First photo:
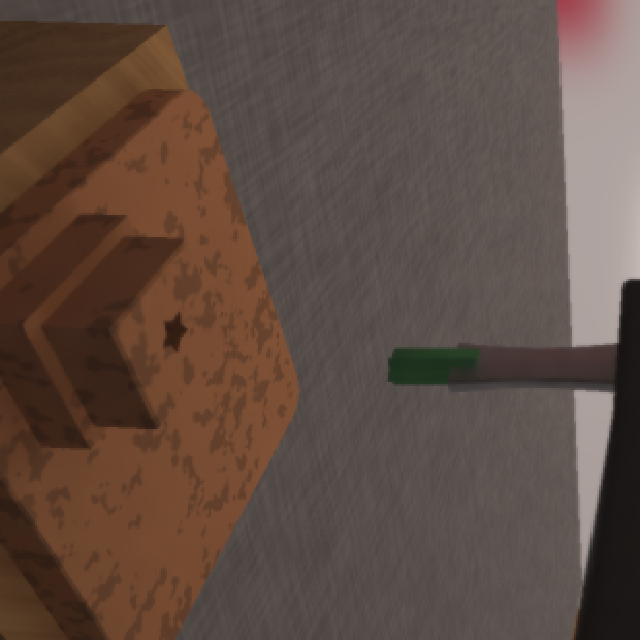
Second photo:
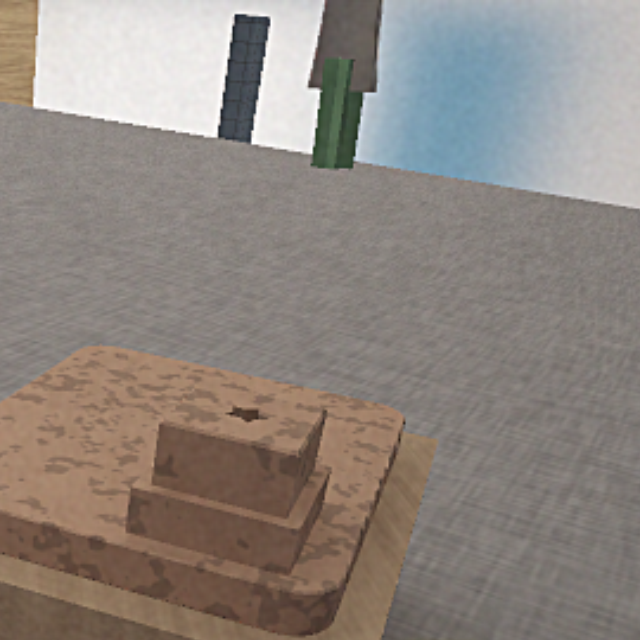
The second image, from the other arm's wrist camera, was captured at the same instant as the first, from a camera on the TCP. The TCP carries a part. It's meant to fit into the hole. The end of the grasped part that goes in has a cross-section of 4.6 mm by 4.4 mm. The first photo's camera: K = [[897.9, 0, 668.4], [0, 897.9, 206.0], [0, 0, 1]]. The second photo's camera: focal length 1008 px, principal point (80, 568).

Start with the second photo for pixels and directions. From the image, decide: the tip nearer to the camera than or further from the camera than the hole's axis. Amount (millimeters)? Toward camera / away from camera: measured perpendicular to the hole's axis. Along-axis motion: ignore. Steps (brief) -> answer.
The second photo: tip at (330, 167), hole at (246, 414)
The first photo: tip at (392, 367), hole at (174, 332)
Let g be the gap along the axis, d the offset away from the second photo's camera, and s the offset to the right in the second photo
s ≈ 4.2 mm
In the second photo it looks 27.8 mm out along the axis: 0.94 g + 0.35 d - 0.01 s = 27.8
In the first photo it looks 3.1 mm across the axis (down is positive): 0.58 d + 0.81 s = 3.1
Solving: g = 29.8 mm, d = -0.5 mm
Final answer: 0.5 mm nearer
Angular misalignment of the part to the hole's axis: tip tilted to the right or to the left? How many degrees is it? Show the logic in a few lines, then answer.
Tip at (330, 167)
10 mm back along its center line: (344, 65)
If it were straight, that would be at (351, 66)
The difference has a component of 6.1 px to the left
At about 9.67 px/mm, that's 6.1 / 9.67 = 0.6 mm
Its tail end leans asin(0.6 / 10) = 3° that way, so its tip points to the right
Final answer: 3° right
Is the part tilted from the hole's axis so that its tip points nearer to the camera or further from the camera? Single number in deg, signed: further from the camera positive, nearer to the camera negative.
-1
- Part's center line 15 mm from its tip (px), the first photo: (513, 367)
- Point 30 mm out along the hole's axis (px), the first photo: (402, 342)
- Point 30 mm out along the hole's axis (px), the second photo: (292, 161)
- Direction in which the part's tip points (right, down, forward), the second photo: [-0.03, 0.88, 0.48]
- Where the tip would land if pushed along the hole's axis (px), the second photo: (280, 421)
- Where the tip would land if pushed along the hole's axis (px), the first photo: (157, 356)
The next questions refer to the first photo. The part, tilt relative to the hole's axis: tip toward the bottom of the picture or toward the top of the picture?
Down
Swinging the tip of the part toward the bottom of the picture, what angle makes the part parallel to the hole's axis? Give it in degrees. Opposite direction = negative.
-3
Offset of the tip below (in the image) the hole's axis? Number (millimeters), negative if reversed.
3.1
